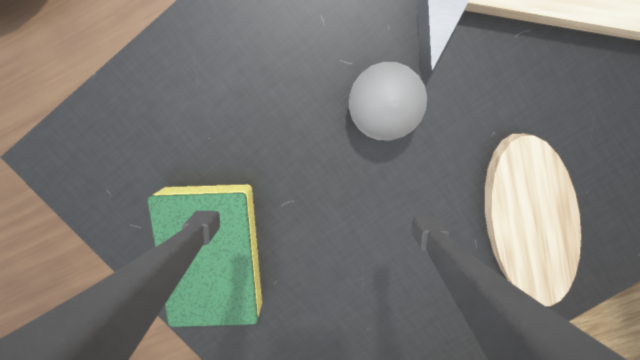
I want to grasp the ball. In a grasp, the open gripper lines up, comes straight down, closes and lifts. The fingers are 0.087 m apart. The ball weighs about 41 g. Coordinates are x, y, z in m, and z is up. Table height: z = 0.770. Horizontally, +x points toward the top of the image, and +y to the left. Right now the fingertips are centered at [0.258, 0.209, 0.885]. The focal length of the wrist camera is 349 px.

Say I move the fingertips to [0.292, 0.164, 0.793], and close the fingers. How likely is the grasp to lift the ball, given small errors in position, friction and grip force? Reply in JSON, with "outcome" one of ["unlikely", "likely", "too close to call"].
{"outcome": "too close to call"}
